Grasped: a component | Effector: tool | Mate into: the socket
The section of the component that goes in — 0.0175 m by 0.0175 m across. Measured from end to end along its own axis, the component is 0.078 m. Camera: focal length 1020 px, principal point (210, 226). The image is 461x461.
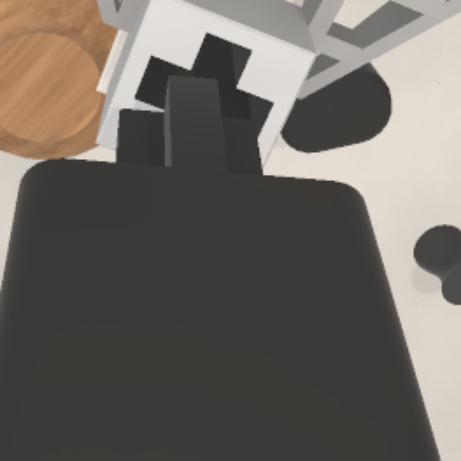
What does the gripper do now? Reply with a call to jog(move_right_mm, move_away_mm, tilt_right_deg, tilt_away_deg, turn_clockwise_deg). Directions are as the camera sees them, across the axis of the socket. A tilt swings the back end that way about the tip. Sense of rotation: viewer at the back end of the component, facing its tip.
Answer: jog(2.6, -1.9, -2, -9, 15)

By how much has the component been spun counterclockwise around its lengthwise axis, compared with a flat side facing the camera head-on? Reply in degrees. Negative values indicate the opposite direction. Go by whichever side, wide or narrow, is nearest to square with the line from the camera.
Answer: -9.4

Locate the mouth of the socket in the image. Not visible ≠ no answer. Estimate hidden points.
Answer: (204, 100)

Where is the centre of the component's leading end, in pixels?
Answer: (184, 133)

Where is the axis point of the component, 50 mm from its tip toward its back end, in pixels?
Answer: (200, 421)

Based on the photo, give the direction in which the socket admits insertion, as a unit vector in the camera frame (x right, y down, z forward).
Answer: [-0.01, -0.46, 0.89]

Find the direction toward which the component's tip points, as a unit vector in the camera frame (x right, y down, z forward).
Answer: [-0.05, -0.60, 0.80]

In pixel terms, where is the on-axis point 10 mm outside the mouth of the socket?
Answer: (204, 128)

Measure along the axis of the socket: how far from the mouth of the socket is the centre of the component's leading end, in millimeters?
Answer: 7.1 mm

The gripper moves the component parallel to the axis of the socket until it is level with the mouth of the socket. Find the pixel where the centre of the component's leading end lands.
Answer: (185, 113)

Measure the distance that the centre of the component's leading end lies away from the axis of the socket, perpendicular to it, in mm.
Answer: 3.2 mm
